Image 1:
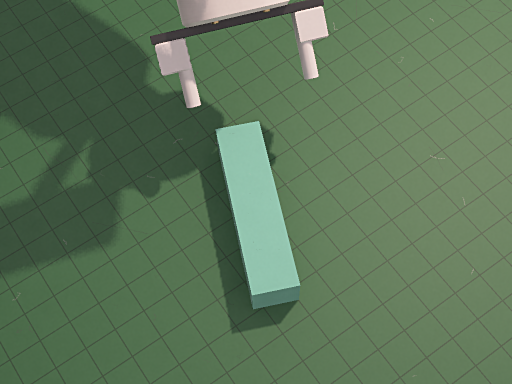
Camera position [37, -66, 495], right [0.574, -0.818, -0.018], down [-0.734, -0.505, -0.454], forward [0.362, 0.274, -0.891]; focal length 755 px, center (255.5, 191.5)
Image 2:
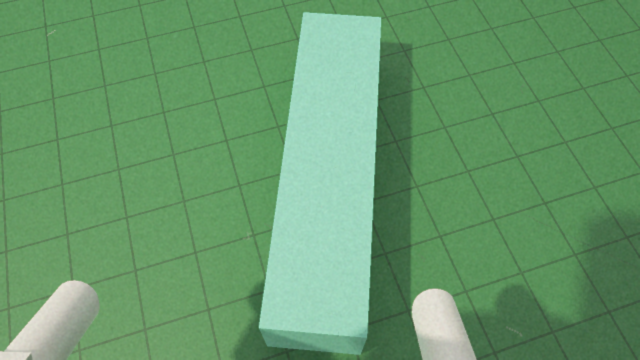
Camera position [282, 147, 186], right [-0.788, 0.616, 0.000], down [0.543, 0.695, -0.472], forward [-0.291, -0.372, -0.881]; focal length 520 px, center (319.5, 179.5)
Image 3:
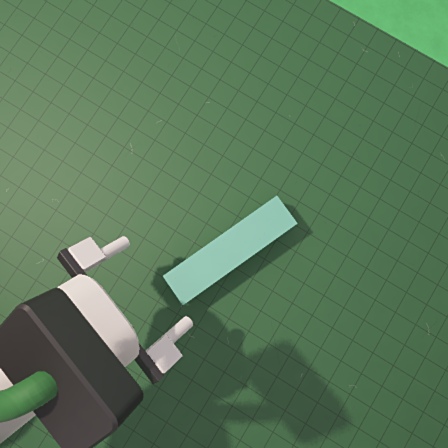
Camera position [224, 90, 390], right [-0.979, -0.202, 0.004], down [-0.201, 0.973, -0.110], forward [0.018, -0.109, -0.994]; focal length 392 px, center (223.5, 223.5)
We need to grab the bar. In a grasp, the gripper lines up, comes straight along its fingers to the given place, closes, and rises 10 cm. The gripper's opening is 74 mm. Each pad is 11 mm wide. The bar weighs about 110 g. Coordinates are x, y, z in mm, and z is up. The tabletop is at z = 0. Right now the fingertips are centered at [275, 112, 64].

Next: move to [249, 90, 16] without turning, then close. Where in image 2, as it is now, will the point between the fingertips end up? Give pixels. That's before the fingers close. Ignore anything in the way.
[293, 246]

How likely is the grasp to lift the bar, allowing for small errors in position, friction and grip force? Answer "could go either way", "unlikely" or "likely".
likely

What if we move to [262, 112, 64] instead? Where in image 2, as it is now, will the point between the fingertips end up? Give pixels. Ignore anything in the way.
[296, 274]

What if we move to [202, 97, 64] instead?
[433, 108]

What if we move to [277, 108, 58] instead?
[239, 303]
